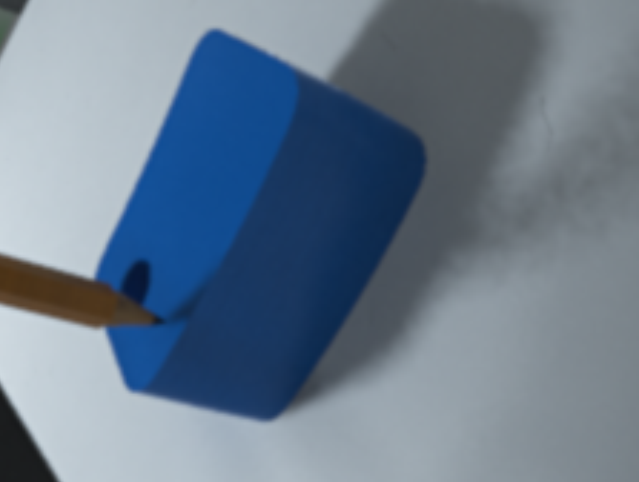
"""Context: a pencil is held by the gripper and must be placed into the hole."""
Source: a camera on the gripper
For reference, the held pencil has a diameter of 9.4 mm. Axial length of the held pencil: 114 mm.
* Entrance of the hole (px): (133, 288)
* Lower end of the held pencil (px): (164, 322)
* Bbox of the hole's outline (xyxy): [118, 258, 149, 318]
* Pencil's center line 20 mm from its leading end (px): (86, 302)
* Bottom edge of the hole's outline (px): (124, 317)
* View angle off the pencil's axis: 53 deg
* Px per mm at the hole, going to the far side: 1.8
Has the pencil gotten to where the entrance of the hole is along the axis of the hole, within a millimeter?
Yes
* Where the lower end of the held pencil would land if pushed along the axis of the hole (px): (165, 322)
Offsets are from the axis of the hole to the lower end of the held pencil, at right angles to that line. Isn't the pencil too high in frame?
No
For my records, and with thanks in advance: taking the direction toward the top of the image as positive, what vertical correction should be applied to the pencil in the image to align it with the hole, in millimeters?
+5.3 mm
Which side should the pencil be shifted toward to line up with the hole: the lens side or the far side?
the far side
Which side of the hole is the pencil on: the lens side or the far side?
the lens side
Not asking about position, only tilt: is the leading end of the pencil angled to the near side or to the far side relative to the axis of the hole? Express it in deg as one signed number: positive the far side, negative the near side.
+8
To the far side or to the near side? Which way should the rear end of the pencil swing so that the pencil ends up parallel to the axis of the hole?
Far side
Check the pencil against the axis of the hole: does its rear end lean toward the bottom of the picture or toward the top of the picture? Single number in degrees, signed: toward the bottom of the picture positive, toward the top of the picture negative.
+1
